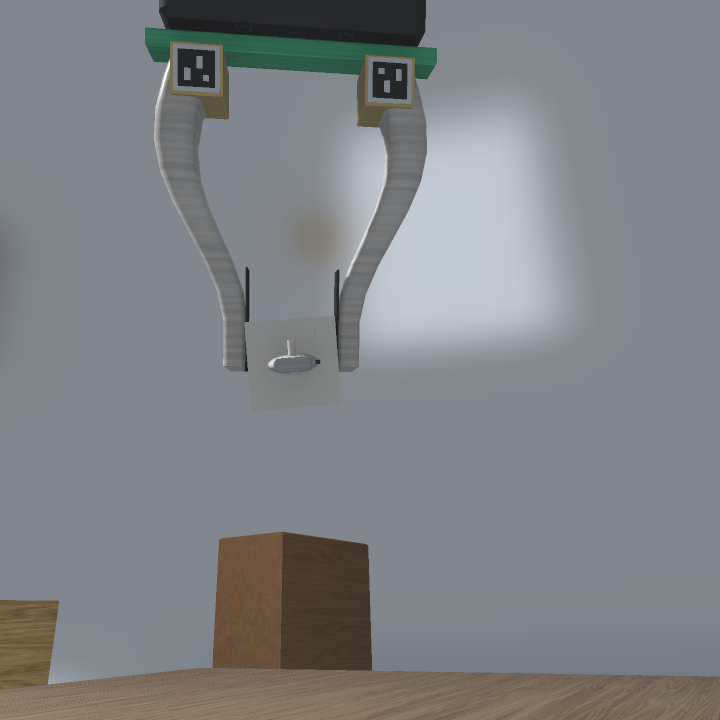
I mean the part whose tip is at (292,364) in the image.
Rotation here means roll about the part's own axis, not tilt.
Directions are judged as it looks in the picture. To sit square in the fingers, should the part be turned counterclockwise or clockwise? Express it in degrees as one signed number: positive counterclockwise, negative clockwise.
-5
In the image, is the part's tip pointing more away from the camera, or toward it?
Toward
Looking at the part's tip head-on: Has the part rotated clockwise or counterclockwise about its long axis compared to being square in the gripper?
Counterclockwise
